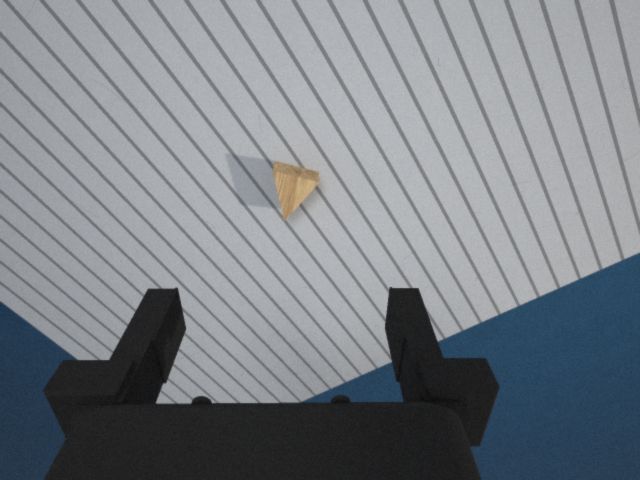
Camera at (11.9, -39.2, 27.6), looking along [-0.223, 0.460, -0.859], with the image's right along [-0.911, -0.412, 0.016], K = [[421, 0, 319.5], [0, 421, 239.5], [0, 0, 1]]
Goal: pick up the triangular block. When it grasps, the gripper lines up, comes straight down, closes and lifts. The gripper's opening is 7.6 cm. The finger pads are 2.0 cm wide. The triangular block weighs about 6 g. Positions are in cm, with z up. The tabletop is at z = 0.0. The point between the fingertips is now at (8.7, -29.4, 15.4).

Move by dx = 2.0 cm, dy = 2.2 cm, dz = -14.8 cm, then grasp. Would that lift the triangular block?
No.
